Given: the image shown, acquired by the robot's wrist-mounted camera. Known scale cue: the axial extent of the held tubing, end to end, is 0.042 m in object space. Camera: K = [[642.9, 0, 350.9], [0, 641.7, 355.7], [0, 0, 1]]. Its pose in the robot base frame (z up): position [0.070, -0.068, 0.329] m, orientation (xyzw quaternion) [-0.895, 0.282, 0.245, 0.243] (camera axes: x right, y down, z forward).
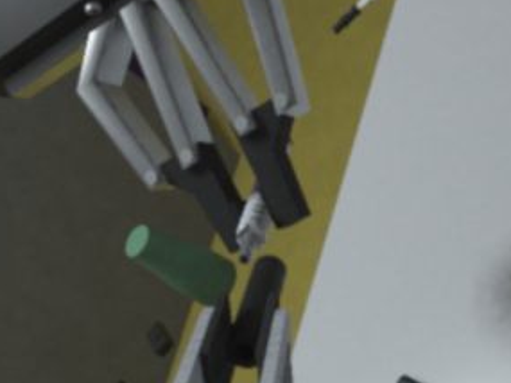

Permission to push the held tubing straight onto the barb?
Not yet. Shift the held tubing 8.3 mm to the left. Then guide it straight on.

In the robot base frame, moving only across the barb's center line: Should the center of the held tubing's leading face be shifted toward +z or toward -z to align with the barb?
+z

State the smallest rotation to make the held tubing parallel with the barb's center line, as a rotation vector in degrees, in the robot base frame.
[1, 0, 1]

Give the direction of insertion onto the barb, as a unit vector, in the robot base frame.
[0.15, 0.88, -0.44]

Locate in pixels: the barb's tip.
(244, 259)

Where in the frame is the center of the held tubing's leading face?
(270, 269)

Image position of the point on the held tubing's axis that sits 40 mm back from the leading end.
(246, 346)

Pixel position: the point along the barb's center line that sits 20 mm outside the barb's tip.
(233, 294)

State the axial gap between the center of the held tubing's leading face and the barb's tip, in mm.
1.6 mm

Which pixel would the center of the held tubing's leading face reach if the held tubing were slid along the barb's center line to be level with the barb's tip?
(270, 266)

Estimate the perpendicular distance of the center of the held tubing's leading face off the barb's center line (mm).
8.3 mm
